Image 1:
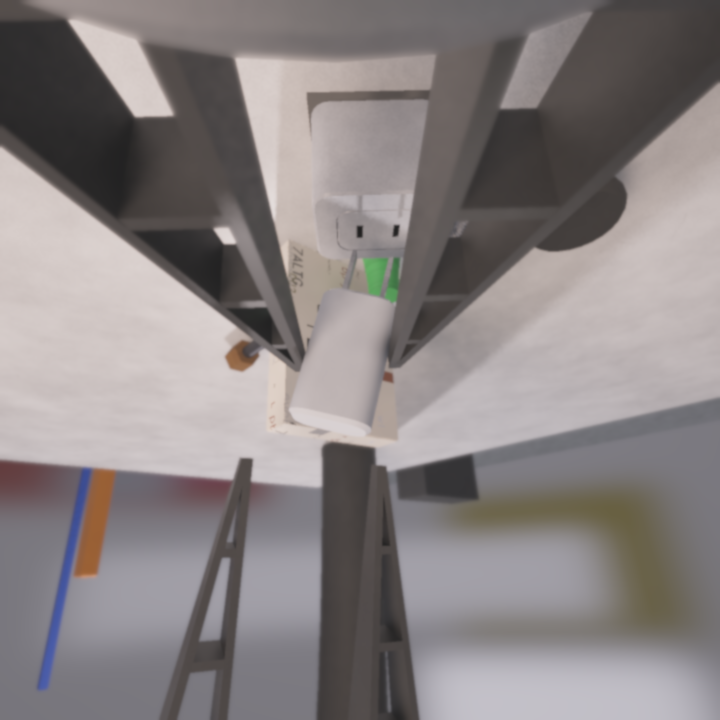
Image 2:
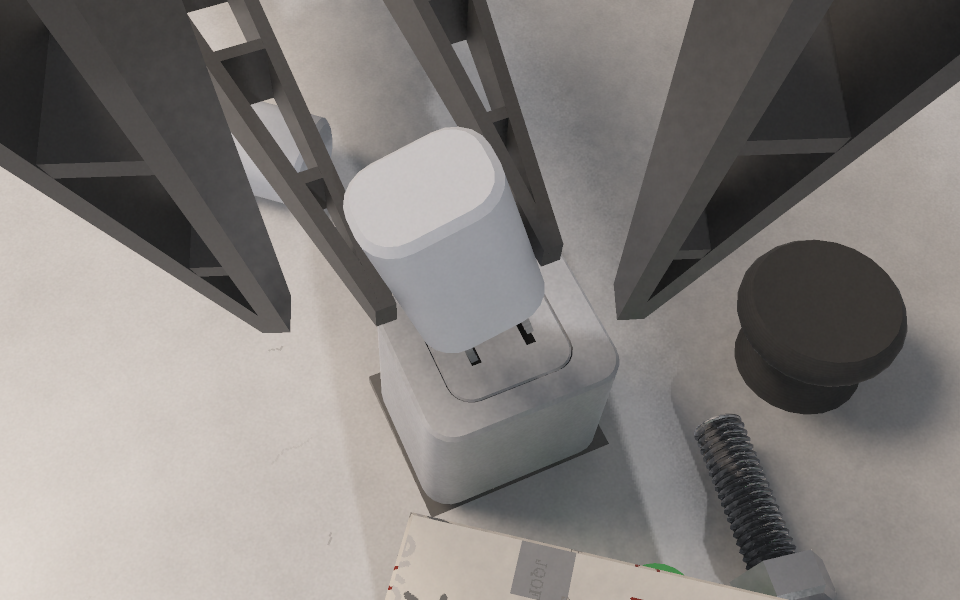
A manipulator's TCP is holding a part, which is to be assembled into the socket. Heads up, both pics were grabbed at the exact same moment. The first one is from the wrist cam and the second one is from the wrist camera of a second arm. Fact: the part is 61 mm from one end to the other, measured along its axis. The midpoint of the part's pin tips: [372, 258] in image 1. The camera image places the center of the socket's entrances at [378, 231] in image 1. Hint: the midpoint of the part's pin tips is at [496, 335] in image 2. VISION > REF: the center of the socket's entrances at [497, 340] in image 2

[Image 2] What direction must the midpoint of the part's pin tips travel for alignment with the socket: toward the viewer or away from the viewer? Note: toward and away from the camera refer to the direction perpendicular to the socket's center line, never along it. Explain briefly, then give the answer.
Image 2: leading end at [496, 335], socket at [497, 340]
Image 1: leading end at [372, 258], socket at [378, 231]
Let g be the gap along the axis, d the offset away from image 2's camera, and s the offset to the right in image 2
s ≈ -0.3 mm
In image 2 it looks 1.0 mm out along the axis: 0.47 g + 0.88 d = 1.0
In image 1 it looks 8.8 mm out along the axis: 0.82 g - 0.46 d + 0.35 s = 8.8
Solving: g = 8.8 mm, d = -3.6 mm
Answer: away
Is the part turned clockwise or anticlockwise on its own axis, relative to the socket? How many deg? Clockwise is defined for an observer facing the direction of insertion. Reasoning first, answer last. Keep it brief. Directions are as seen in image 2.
Across its leading end, its midline runs from [465, 351] to [527, 319]
Matched to the socket, that would run from [465, 351] to [527, 319]
So it's rolled about 0°
Answer: 0°
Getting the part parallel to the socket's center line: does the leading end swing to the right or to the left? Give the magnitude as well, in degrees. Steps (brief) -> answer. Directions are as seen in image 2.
Leading end at [496, 335]
50 mm back along its center line: [437, 220]
If it were straight, that would be at [516, 192]
The difference has a component of 73.5 px to the left
At about 6.11 px/mm, that's 73.5 / 6.11 = 12.0 mm
Its back end leans asin(12.0 / 50) = 14° that way, so its leading end points to the right
Answer: 14° left
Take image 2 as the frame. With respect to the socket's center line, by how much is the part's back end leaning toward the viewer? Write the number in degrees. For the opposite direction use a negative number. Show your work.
Leading end at [496, 335]
50 mm back along its center line: [437, 220]
If it were straight, that would be at [516, 192]
The difference has a component of 31.6 px toward the viewer
At about 5.03 px/mm, that's 31.6 / 5.03 = 6.3 mm
Its back end leans asin(6.3 / 50) = 7° that way, so its leading end points away from the viewer
Answer: 7
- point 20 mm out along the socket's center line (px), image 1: [381, 281]
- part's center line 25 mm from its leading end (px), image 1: [356, 321]
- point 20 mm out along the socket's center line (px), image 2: [503, 292]
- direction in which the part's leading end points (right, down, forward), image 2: [0.20, 0.40, 0.89]
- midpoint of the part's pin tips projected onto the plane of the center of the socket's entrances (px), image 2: [494, 355]
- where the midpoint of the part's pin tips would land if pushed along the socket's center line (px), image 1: [371, 236]
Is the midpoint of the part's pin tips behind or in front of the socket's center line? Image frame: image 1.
behind
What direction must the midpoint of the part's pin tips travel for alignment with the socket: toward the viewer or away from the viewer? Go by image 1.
toward
